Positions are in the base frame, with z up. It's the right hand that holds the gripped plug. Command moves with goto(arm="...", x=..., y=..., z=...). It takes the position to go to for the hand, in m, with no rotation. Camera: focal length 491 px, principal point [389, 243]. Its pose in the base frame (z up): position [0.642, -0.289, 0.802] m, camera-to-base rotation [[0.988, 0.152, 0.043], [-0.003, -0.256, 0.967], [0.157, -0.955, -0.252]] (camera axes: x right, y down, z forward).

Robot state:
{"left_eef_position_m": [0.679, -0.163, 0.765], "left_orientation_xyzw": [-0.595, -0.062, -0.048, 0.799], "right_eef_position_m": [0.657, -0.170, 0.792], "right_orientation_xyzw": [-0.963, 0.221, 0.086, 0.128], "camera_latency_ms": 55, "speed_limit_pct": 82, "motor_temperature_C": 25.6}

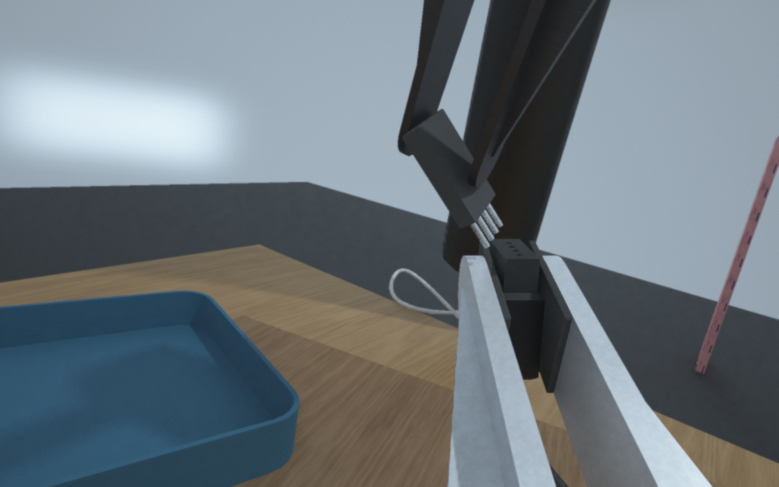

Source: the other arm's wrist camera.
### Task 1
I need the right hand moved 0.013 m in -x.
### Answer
goto(arm="right", x=0.644, y=-0.170, z=0.792)
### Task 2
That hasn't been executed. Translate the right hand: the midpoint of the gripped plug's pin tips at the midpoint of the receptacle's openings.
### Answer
goto(arm="right", x=0.662, y=-0.170, z=0.790)
